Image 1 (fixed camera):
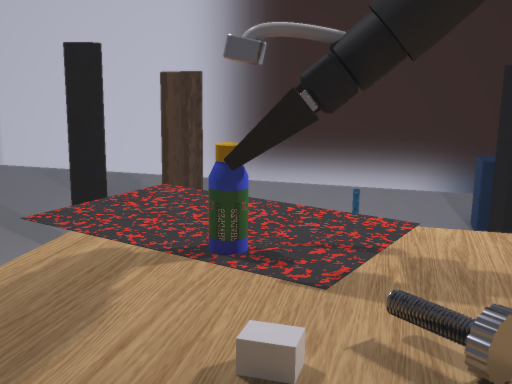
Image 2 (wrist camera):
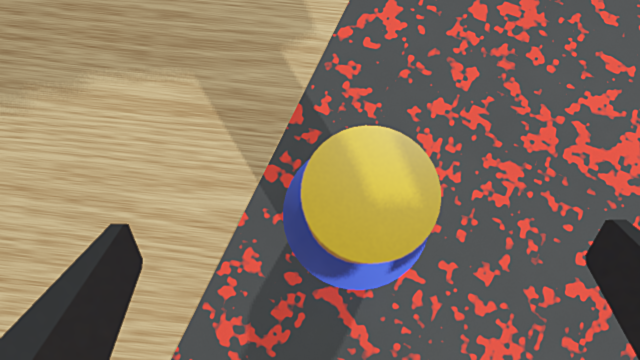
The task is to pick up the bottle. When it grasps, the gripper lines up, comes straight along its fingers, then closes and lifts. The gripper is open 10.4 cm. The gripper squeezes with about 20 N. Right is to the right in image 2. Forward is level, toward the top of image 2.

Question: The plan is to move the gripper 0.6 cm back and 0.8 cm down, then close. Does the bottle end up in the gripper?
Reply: No
